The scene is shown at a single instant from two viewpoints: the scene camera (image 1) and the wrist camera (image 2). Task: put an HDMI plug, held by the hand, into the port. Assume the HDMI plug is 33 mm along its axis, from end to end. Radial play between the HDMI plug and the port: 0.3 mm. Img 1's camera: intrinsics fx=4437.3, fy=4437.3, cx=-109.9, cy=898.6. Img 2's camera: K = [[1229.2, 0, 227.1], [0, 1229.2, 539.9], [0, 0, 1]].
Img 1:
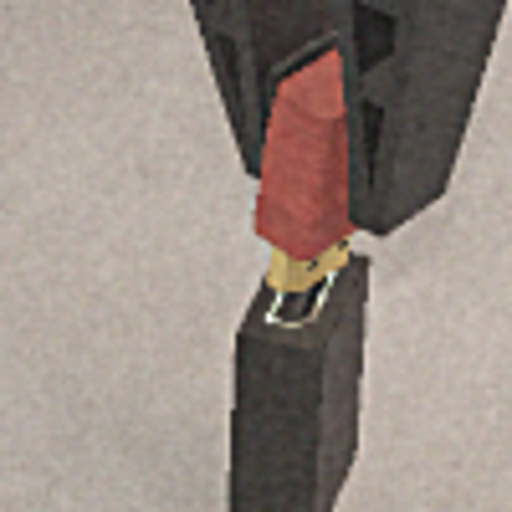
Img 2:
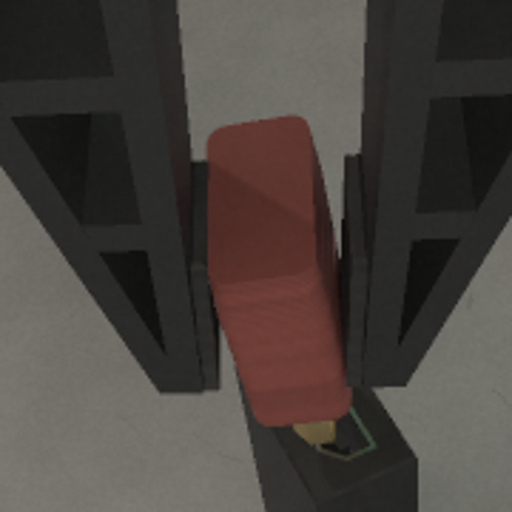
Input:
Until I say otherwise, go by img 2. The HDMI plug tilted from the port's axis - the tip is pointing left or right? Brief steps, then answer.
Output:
Tip at (312, 392)
30 mm back along its center line: (265, 222)
If it were straight, that would be at (289, 208)
The difference has a component of 25.3 px left
At about 10.74 px/mm, that's 25.3 / 10.74 = 2.4 mm
Its top leans asin(2.4 / 30) = 5° that way, so its tip points right
So: right

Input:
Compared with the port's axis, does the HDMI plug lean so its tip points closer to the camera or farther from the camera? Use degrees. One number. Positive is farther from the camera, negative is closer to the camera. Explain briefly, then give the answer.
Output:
Tip at (312, 392)
30 mm back along its center line: (265, 222)
If it were straight, that would be at (289, 208)
The difference has a component of 9.8 px closer to the camera
At about 8.06 px/mm, that's 9.8 / 8.06 = 1.2 mm
Its top leans asin(1.2 / 30) = 2° that way, so its tip points farther from the camera
So: 2

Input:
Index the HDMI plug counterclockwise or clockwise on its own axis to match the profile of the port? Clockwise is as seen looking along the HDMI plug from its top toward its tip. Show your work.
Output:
Across its tip, its midline runs from (293, 394) to (332, 390)
Matched to the port, that would run from (295, 401) to (329, 383)
So it's rolled about 24° clockwise
So: counterclockwise
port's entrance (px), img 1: (303, 292)
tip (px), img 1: (311, 270)
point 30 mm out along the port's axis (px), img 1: (313, 118)
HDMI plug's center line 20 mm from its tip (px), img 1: (331, 157)
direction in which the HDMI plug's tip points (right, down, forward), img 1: [-0.06, 0.67, 0.74]
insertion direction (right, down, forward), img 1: [0.02, 0.69, 0.73]
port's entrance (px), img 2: (322, 408)
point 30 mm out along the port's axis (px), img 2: (303, 233)
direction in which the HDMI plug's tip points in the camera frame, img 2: [0.21, 0.42, 0.88]
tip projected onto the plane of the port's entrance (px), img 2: (314, 412)
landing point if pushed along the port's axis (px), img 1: (310, 293)
